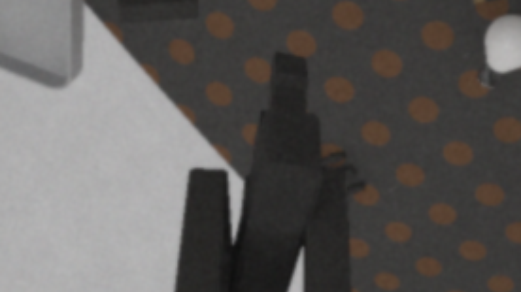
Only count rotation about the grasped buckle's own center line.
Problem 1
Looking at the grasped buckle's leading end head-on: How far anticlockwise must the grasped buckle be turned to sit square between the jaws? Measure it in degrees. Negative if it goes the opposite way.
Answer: -11

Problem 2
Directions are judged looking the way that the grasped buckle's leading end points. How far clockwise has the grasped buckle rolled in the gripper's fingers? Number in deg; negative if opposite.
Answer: 11

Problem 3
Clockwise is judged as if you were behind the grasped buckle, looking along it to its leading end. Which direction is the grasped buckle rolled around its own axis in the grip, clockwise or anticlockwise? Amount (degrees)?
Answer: 11° clockwise

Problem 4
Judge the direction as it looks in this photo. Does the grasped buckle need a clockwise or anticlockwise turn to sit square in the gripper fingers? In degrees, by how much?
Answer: 11° anticlockwise
